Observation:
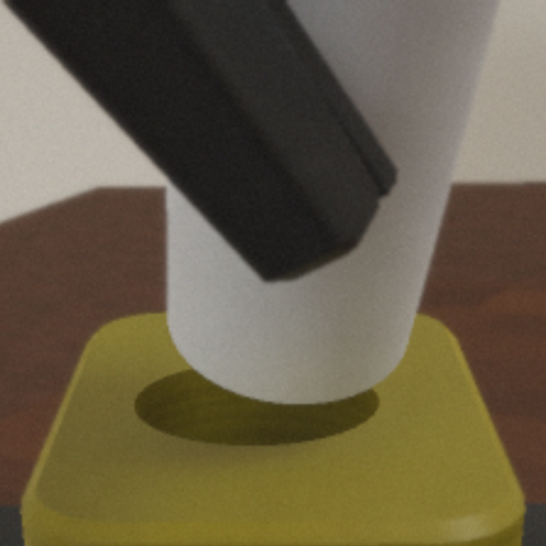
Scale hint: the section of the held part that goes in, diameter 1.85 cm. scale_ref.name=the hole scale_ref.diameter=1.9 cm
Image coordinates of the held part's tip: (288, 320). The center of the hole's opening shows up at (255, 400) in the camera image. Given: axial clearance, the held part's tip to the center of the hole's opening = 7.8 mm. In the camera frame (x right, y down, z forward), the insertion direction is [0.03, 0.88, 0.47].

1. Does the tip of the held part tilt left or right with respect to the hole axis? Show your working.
Tip at (288, 320)
20 mm back along its center line: (322, 54)
If it were straight, that would be at (290, 13)
The difference has a component of 30.0 px right
At about 16.36 px/mm, that's 30.0 / 16.36 = 1.8 mm
Its back end leans asin(1.8 / 20) = 5° that way, so its tip points left
Final answer: Left

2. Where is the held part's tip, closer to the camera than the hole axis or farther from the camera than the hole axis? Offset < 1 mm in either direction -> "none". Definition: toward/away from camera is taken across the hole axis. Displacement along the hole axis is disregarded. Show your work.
Tip at (288, 320), hole at (255, 400)
Gap along the axis ≈ 7.8 mm
Pushed straight in, it lands at (287, 423)
Its miss has a component of 23.2 px closer to the camera
Scale that way ≈ 4.62 px/mm
Offset = 23.2 / 4.62 = 5.0 mm
Final answer: Closer

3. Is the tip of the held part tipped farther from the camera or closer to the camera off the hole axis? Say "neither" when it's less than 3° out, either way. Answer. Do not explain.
Farther
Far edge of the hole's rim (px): (257, 361)
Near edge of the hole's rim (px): (254, 445)
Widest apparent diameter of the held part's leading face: 241 px
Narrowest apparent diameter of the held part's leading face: 156 px
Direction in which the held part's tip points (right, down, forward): [-0.04, 0.62, 0.78]
